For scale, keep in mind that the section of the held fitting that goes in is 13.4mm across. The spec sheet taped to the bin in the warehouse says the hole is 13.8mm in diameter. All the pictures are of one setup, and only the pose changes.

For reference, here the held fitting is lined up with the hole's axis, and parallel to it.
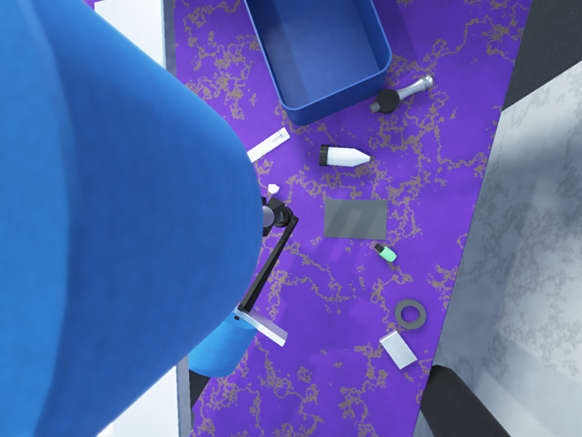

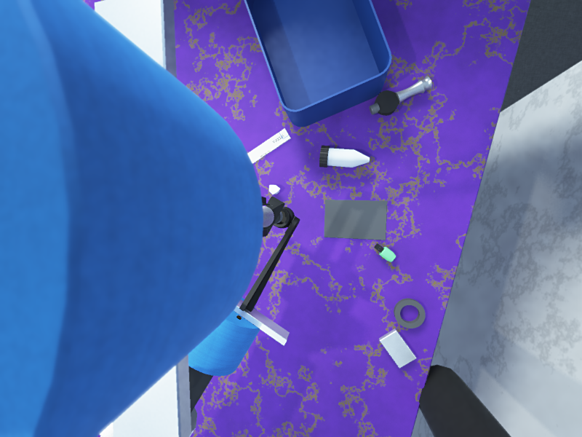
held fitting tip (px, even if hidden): (275, 216)
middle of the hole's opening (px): (279, 217)
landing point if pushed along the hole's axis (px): (278, 216)

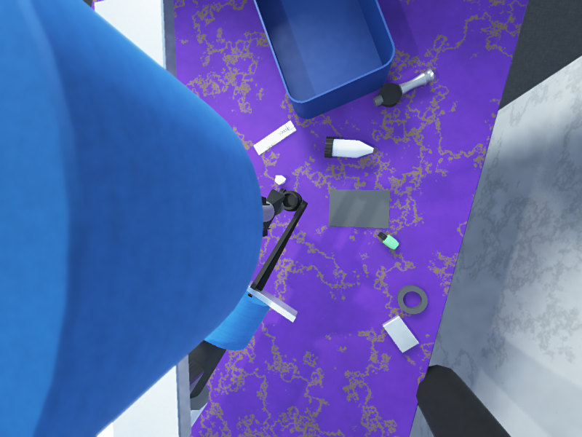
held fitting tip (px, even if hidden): (277, 206)
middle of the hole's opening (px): (288, 200)
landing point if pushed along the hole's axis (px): (282, 207)
